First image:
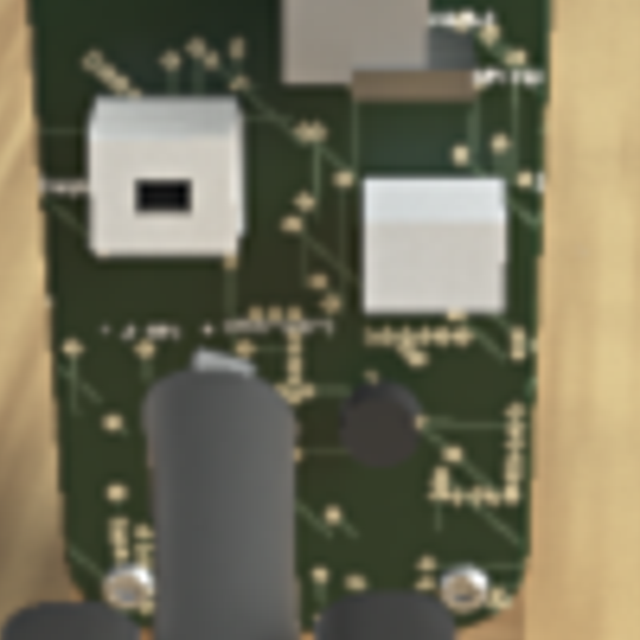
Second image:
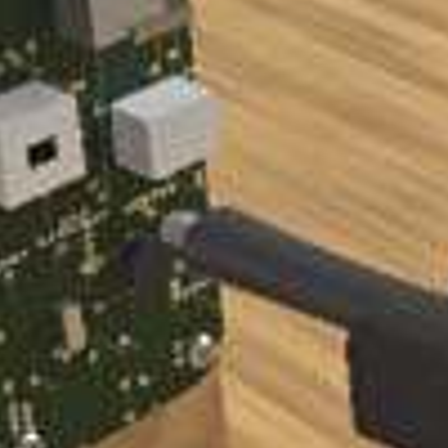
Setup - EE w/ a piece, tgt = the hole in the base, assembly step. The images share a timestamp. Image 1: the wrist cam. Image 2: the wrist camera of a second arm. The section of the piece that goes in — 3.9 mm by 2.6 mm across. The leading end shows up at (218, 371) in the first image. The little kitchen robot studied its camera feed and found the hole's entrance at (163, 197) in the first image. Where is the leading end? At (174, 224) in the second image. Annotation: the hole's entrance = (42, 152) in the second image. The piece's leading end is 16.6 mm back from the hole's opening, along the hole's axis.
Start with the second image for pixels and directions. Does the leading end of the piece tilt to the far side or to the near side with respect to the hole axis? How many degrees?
3° to the near side

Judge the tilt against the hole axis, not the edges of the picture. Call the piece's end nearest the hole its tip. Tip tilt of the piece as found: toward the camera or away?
As found, the tip is tilted 3° toward the camera.

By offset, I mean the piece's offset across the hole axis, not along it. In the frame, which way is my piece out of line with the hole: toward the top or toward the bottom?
bottom

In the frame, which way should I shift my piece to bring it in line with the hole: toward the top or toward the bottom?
top

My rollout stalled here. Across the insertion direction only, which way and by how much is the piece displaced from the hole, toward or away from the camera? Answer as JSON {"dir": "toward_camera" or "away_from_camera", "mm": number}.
{"dir": "away_from_camera", "mm": 7}

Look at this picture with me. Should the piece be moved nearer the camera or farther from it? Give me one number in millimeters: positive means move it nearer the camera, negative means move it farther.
+7 mm

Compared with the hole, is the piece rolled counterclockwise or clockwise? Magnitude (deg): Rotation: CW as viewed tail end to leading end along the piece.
Unclear from this view: probably between 42° clockwise and 13° clockwise. I'd look again from closer, or from another side.

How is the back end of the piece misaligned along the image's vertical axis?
Tilted up

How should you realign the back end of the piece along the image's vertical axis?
Tilt it down

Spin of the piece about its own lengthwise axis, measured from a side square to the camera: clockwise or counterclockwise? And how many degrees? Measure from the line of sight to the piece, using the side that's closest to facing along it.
Hard to tell from this view: probably between 13° clockwise and 26° counterclockwise. I'd look again from closer, or from another side.
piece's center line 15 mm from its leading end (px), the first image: (222, 486)
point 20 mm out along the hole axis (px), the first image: (142, 326)
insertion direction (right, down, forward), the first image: [0.06, -0.50, 0.86]
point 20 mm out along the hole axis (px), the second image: (153, 206)
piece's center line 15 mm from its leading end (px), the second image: (273, 264)
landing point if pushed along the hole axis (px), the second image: (82, 180)
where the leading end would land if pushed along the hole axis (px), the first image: (229, 261)

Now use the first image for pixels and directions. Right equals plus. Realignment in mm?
-6 mm

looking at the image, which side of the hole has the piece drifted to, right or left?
right
